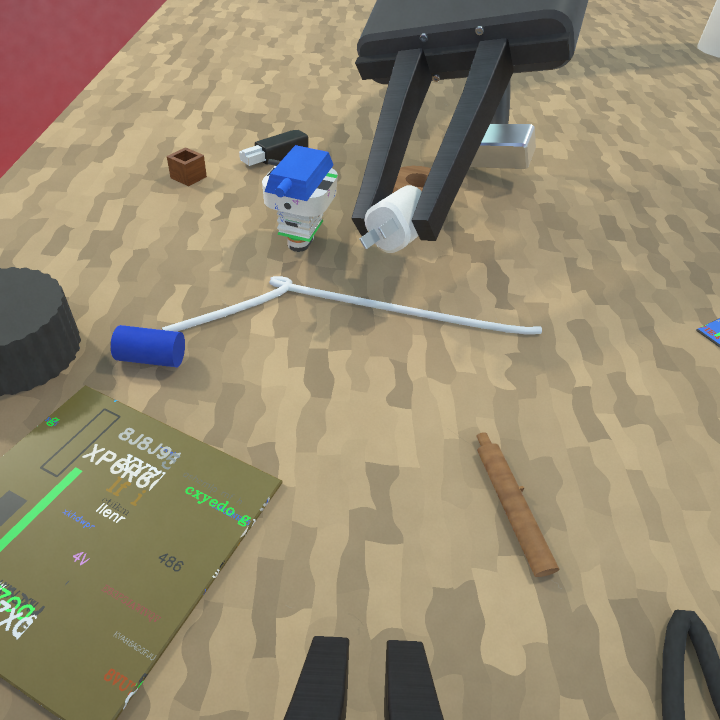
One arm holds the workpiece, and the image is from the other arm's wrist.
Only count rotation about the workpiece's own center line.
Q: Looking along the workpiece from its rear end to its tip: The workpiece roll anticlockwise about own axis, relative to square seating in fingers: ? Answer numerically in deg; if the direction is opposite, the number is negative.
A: -28
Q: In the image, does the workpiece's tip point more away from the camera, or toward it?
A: Toward
